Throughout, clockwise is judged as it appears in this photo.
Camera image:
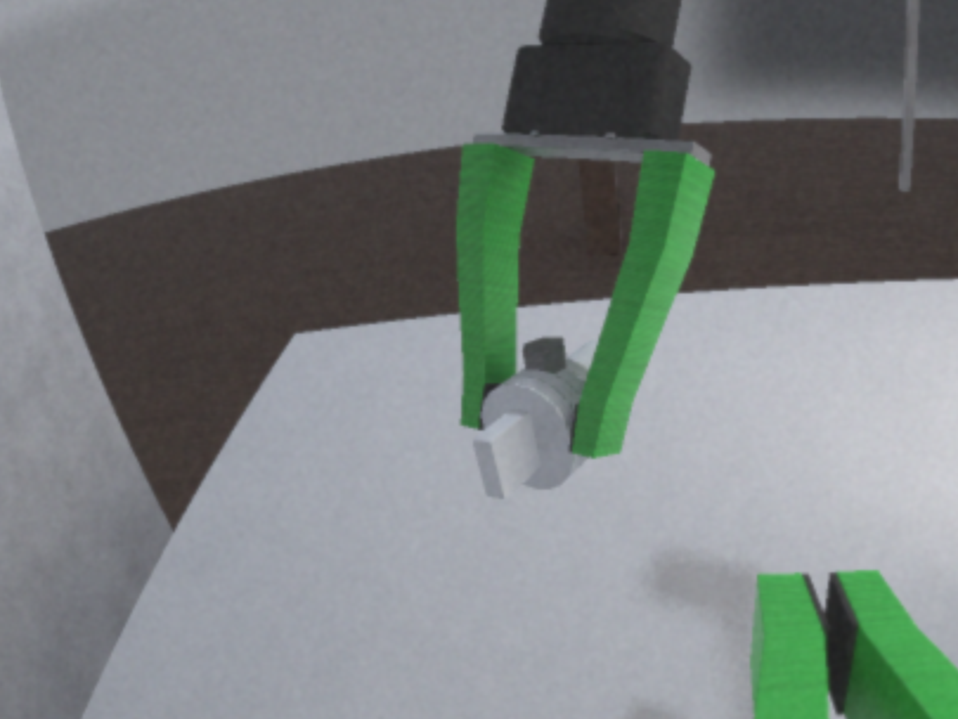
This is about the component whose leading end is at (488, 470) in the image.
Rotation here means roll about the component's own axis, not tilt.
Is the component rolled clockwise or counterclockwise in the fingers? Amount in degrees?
Counterclockwise, 7°
